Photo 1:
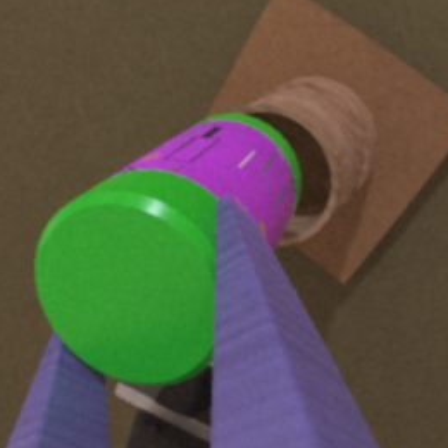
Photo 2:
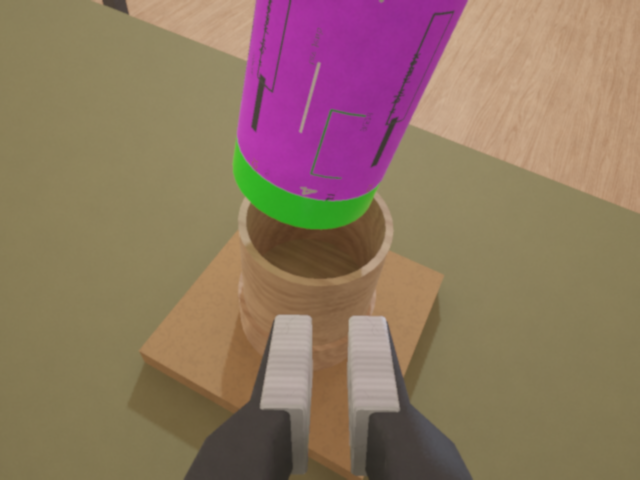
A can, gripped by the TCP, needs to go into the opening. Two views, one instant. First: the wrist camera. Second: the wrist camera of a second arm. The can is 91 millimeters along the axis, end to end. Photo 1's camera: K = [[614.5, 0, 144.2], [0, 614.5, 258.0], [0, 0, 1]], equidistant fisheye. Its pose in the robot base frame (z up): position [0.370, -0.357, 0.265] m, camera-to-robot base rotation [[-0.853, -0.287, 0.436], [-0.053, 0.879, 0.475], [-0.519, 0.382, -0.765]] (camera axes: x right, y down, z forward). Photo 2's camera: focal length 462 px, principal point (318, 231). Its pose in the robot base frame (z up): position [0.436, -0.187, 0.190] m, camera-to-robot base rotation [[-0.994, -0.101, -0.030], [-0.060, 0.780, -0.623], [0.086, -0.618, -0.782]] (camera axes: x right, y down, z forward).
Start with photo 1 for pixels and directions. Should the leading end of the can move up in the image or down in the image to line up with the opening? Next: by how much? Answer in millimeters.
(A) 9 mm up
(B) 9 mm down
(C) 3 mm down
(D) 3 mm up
C

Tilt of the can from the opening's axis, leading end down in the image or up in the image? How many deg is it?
2 degrees down

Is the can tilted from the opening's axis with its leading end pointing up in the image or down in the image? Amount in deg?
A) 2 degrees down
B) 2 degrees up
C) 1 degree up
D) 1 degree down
A

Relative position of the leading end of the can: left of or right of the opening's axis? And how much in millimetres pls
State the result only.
5 mm left

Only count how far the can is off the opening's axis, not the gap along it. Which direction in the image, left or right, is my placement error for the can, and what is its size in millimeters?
Left, 5 mm

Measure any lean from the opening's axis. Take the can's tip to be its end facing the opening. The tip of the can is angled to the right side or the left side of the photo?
It is angled to the left side.

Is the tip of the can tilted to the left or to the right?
The tip is tilted to the left.
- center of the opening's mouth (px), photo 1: (267, 177)
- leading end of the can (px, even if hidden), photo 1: (236, 178)
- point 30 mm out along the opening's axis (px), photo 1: (232, 203)
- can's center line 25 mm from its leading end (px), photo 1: (215, 201)
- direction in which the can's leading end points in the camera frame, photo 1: [0.38, -0.38, 0.85]
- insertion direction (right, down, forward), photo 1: [0.52, -0.38, 0.76]
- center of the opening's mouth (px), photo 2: (316, 219)
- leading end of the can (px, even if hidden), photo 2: (303, 178)
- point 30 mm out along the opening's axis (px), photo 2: (325, 151)
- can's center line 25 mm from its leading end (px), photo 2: (324, 111)
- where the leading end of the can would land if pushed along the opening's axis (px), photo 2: (300, 211)
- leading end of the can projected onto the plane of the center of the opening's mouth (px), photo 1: (253, 166)

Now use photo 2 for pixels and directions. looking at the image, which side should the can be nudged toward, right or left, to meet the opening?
right

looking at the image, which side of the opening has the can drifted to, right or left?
left

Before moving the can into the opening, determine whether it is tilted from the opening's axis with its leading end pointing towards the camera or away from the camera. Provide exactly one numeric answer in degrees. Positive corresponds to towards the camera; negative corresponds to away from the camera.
3

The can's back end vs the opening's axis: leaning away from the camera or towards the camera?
away
